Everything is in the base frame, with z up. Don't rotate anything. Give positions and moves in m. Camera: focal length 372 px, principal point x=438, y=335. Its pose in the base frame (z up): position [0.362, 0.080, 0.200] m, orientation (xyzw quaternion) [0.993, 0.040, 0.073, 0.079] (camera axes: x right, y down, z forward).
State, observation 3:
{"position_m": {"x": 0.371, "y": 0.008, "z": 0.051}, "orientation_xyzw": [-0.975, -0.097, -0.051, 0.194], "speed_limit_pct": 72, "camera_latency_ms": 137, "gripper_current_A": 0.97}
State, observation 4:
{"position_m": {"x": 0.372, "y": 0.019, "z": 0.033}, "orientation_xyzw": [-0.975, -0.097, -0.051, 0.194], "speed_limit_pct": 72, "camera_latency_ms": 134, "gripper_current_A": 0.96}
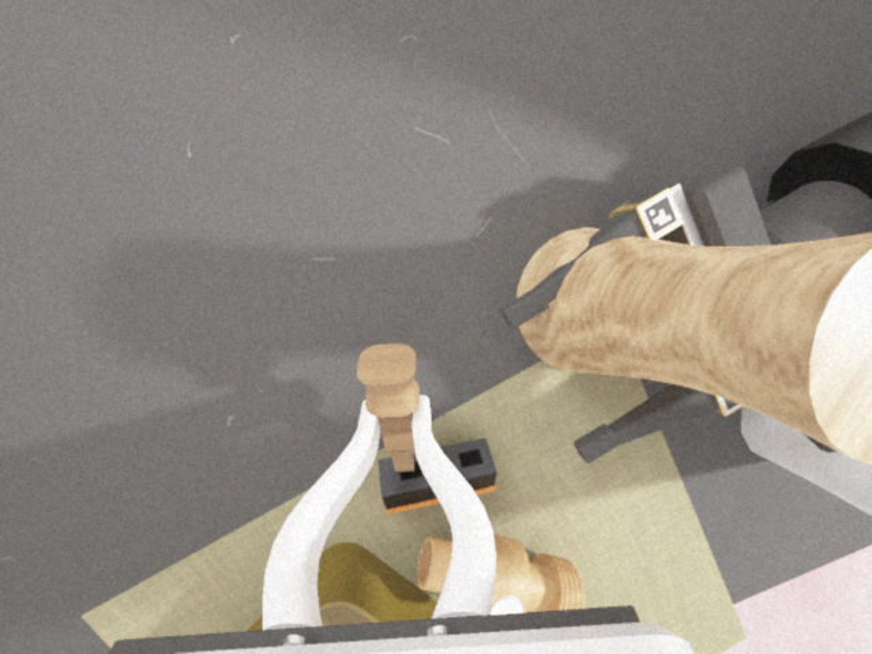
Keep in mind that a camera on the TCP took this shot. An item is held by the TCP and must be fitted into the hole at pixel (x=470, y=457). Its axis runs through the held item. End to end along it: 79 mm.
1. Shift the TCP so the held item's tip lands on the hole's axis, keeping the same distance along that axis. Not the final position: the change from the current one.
{"x": 0.034, "y": 0.006, "z": 0.003}
